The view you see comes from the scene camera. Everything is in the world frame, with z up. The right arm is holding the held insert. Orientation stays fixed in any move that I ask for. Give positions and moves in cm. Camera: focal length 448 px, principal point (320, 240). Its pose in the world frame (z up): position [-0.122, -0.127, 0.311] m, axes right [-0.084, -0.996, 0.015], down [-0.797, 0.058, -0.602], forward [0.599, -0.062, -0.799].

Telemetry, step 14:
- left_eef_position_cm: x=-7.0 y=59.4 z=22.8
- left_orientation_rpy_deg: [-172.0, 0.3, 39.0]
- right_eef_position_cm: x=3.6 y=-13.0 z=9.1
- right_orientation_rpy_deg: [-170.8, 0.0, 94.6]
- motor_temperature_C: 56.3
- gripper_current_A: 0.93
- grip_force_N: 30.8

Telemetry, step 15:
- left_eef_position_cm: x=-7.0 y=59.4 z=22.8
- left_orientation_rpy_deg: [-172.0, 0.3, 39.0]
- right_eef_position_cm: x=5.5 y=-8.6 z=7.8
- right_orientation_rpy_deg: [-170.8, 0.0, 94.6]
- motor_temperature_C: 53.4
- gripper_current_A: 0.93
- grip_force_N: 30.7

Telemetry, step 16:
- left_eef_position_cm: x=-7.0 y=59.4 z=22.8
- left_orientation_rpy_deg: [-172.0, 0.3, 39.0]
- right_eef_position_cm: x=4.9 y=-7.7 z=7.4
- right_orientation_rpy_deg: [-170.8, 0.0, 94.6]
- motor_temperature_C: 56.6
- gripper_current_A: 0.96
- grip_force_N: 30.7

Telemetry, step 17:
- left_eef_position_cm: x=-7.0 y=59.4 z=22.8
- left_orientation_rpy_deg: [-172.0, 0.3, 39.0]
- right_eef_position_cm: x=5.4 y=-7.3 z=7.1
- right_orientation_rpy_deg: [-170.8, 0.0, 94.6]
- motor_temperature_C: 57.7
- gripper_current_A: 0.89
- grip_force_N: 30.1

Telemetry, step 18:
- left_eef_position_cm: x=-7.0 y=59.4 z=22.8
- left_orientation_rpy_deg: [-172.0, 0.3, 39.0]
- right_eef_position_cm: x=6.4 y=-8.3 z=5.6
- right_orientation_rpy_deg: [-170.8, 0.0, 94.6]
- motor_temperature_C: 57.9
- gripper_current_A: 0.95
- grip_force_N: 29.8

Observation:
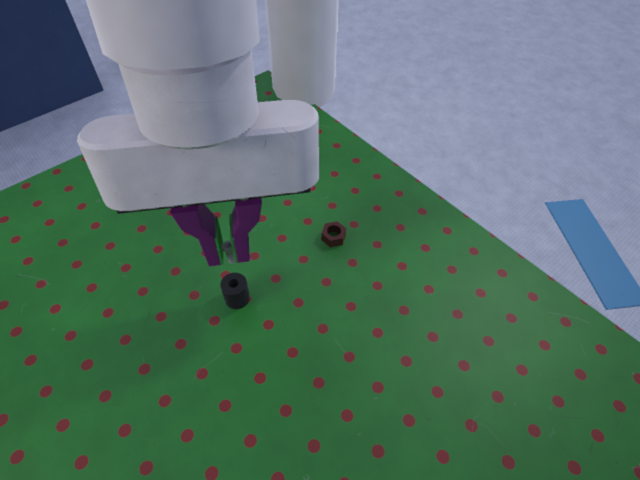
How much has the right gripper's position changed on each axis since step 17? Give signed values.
x=1.0 y=-1.0 z=-1.5

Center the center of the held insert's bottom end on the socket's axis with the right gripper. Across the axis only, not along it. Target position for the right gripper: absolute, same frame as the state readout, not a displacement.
x=5.9 y=-8.0 z=5.6
